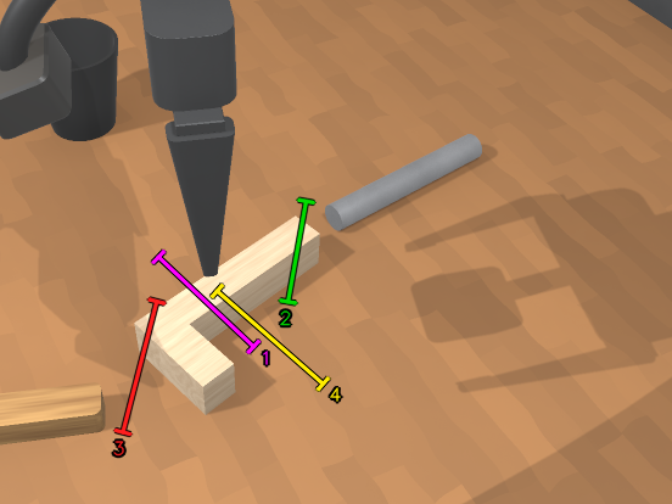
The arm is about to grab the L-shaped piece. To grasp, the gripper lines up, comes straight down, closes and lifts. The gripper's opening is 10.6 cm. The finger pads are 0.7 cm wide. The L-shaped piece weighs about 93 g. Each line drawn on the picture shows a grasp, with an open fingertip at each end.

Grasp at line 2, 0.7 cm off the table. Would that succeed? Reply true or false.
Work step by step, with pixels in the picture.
Open fingertips: [288, 301] and [306, 201]
Way in: clear.
The fingers overlap it by 2.4 cm from their tips.
They meet a corner or a slope.
That's too steep for friction to hold.
Answer: false
